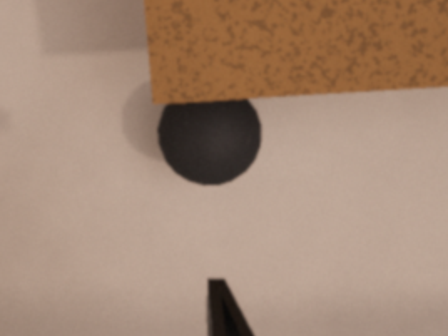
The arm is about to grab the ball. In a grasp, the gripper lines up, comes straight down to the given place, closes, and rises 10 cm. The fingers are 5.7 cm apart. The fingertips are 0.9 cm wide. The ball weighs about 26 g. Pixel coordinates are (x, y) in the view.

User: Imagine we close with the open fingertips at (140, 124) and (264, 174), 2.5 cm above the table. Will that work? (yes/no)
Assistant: yes
